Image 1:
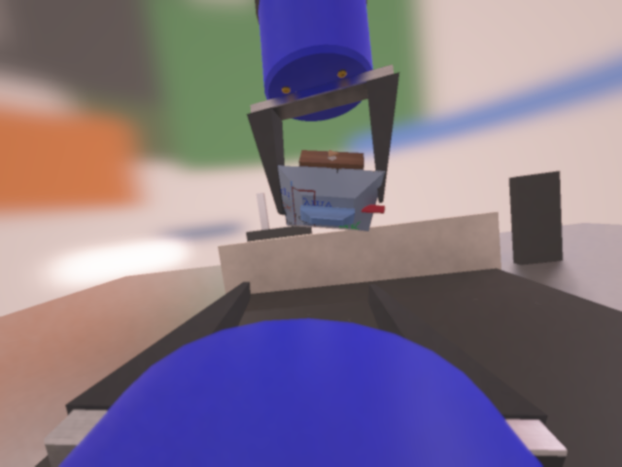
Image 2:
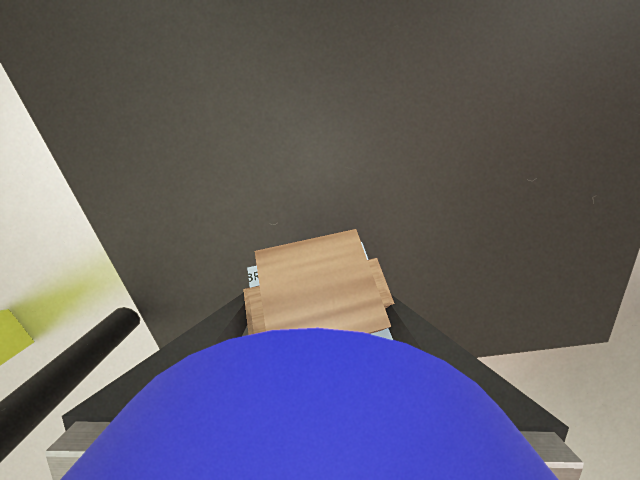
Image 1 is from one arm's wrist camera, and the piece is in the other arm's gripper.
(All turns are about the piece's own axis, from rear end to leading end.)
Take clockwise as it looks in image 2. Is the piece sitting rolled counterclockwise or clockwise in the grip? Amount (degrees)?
counterclockwise, 15°
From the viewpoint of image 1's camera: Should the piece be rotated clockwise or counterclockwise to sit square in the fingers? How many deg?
counterclockwise, 15°
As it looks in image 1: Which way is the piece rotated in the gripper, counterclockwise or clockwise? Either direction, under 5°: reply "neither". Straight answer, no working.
clockwise
